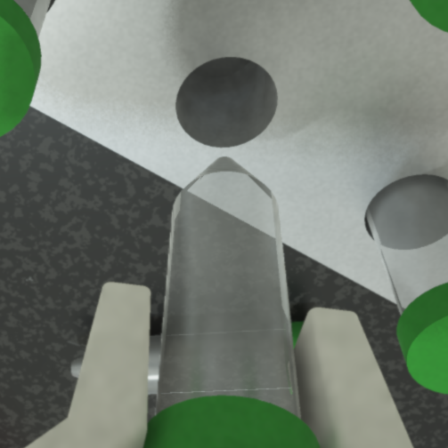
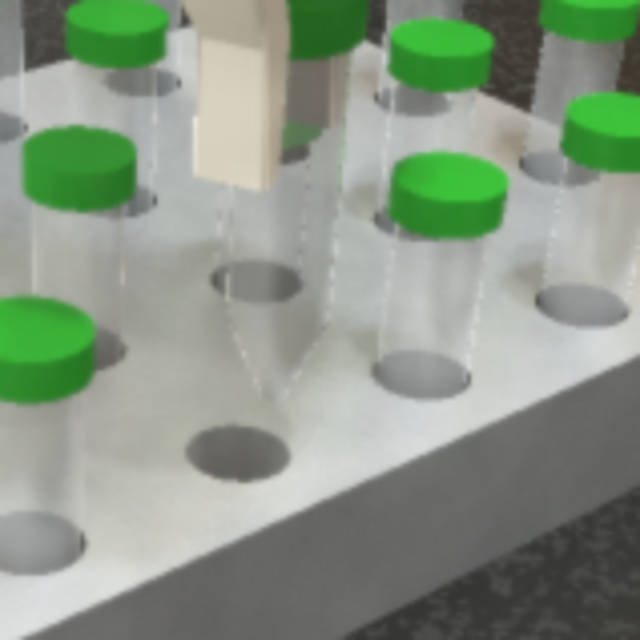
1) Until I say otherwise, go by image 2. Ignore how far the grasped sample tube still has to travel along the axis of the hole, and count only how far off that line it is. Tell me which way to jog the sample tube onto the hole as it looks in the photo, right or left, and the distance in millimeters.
Left, 4.3 millimeters
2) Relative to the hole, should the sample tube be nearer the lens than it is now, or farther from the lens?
Farther
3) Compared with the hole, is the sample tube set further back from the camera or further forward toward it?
Further forward
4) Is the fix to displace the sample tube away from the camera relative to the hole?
Yes
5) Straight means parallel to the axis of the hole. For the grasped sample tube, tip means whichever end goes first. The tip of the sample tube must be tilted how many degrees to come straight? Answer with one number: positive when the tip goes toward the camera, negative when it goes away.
+2.9°
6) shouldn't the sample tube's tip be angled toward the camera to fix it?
yes
